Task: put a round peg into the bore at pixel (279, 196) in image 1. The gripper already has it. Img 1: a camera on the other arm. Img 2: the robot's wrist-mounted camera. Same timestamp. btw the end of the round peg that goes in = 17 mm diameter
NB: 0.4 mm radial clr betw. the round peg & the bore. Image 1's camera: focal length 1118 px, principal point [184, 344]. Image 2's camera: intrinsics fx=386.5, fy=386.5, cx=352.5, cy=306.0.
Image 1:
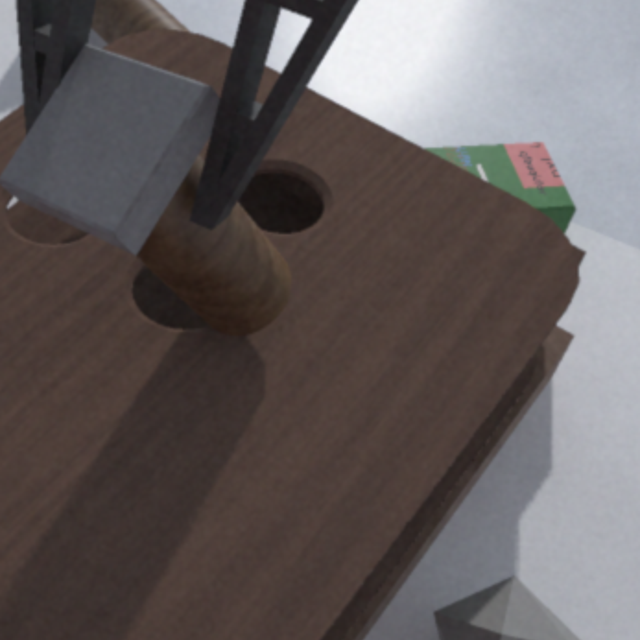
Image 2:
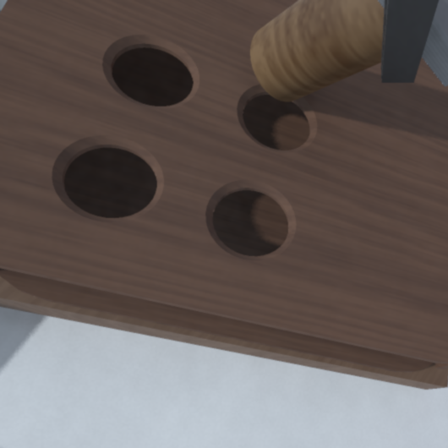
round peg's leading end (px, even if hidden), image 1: [249, 294]
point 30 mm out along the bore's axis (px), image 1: [302, 69]
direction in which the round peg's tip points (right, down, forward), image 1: [0.42, 0.37, 0.83]
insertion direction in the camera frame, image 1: [-0.07, 0.62, 0.78]
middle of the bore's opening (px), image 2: [152, 71]
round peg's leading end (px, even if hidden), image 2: [276, 67]
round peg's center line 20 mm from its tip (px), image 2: [325, 39]
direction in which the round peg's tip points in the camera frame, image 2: [-0.69, -0.13, 0.72]
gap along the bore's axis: 0.0036 m
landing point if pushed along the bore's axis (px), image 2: [274, 78]
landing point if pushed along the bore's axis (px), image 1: [246, 308]

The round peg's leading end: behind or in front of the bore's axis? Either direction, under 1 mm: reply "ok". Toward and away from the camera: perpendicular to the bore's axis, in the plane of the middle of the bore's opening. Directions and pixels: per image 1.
in front

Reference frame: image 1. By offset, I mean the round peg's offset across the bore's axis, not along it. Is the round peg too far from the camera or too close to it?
Too close to the camera, by 29.2 mm.

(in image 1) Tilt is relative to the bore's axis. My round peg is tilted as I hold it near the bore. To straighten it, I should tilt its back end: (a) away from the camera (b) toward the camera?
a

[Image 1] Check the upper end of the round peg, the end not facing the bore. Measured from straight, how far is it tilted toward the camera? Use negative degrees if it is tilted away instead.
20°

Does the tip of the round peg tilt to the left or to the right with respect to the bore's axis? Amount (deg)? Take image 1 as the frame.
right, 26 degrees

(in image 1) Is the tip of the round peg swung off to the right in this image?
Yes.
